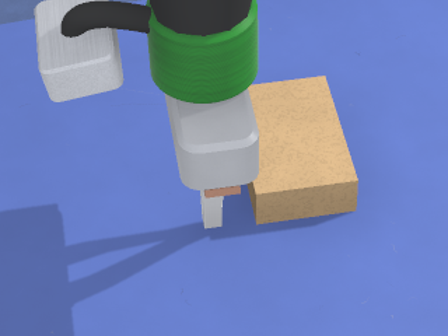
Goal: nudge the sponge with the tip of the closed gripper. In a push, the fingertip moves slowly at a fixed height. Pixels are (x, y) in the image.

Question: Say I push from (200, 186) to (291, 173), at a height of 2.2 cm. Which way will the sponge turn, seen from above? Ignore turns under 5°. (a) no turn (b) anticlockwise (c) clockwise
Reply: b
